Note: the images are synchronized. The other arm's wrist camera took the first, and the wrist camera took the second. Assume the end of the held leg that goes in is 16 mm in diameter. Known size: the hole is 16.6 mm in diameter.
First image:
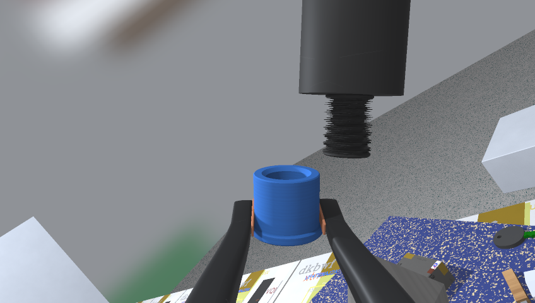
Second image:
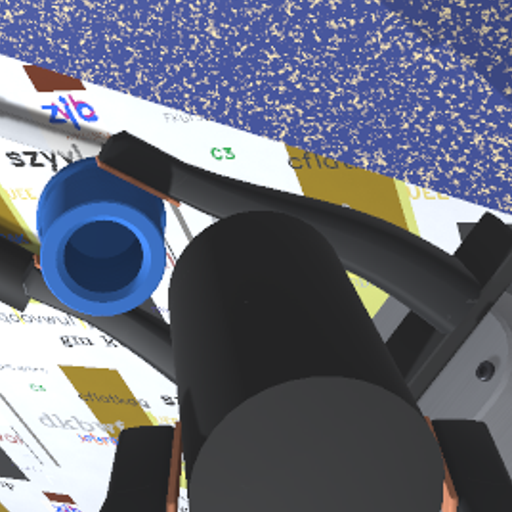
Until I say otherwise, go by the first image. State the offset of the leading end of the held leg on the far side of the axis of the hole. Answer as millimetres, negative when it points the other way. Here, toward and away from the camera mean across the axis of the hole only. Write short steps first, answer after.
The first image: tip at [346, 155], hole at [286, 172]
The second image: tip at [246, 260], hole at [103, 260]
Let g be the gap along the axis, d the offset away from the first image's camera, and s the offset to the right in the first image
s ≈ 21.2 mm
In the first image it looks 5.8 mm out along the axis: 0.96 g + 0.26 d - 0.02 s = 5.8
In the second image it looks 28.2 mm across the axis (right is positive): -0.75 d + 0.66 s = 28.2
Solving: g = 11.6 mm, d = -18.9 mm
Answer: -18.9
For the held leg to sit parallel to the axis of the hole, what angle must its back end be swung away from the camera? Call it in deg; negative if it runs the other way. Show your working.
If it were straight, the held leg would be seen about 78° from end-on
It's seen about 82° from end-on
Its back end leans 82 - 78 = 4° farther from the camera, so its tip points closer to the camera
Answer: -4
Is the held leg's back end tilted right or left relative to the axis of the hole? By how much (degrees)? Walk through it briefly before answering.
Tip at [346, 155]
30 mm back along its center line: [351, 61]
If it were straight, that would be at [349, 61]
The difference has a component of 3.1 px right
At about 3.24 px/mm, that's 3.1 / 3.24 = 1.0 mm
Its back end leans asin(1.0 / 30) = 2° that way, so its tip points left
Answer: 2 deg right
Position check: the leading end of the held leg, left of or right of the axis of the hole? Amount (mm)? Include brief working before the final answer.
Tip at [346, 155], hole at [286, 172]
Gap along the axis ≈ 11.6 mm
Pushed straight in, it lands at [345, 188]
Its miss has a component of 58.6 px right
Scale that way ≈ 2.76 px/mm
Offset = 58.6 / 2.76 = 21.2 mm
Answer: 21.2 mm right
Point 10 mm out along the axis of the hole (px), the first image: [286, 147]
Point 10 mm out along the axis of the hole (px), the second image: [104, 280]
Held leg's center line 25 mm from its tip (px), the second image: [260, 307]
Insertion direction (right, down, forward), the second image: [-0.12, -0.41, 0.90]
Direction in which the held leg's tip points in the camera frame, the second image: [-0.08, -0.35, 0.94]
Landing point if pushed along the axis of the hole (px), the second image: [238, 237]
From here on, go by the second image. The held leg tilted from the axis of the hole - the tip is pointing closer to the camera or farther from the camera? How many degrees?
5 deg farther
